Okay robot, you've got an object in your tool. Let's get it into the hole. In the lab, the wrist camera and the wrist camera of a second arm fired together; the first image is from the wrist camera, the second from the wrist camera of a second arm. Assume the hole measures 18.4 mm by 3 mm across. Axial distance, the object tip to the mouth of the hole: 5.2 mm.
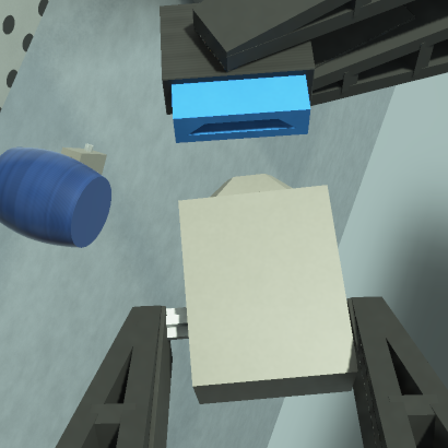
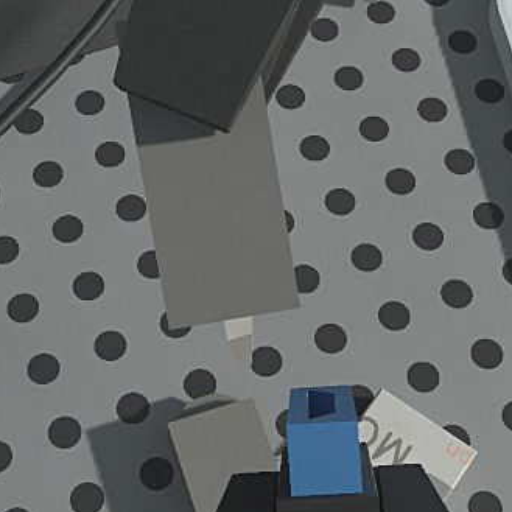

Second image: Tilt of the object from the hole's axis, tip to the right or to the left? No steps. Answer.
right
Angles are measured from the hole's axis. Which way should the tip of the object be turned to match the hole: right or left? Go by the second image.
Left
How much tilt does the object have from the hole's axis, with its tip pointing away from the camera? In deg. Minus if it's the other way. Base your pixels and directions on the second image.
1
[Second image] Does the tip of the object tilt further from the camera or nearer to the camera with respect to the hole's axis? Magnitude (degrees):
further, 1°
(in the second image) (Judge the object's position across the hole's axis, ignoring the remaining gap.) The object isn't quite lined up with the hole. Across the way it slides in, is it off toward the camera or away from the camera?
toward
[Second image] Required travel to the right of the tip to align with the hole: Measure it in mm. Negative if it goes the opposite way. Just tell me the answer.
7.6
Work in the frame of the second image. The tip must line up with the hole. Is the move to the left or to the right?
right
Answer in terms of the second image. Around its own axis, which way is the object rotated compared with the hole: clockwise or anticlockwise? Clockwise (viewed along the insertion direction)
anticlockwise
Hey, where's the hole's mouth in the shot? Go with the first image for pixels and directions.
(241, 126)
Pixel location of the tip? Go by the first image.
(249, 176)
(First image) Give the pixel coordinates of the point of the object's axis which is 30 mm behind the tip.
(270, 349)
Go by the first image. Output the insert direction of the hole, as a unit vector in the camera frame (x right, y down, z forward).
[-0.03, -0.84, 0.54]
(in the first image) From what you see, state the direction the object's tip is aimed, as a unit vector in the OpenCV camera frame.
[-0.06, -0.89, 0.46]
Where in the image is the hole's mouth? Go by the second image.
(321, 403)
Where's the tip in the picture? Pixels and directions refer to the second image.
(247, 361)
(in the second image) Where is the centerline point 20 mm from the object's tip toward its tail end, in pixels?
(214, 176)
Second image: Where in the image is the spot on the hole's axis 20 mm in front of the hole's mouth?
(308, 217)
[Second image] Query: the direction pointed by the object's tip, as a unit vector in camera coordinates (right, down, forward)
[0.17, 0.98, 0.08]
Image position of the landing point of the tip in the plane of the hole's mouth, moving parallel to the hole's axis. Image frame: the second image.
(250, 408)
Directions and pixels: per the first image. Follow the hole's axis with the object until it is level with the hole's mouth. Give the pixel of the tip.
(246, 151)
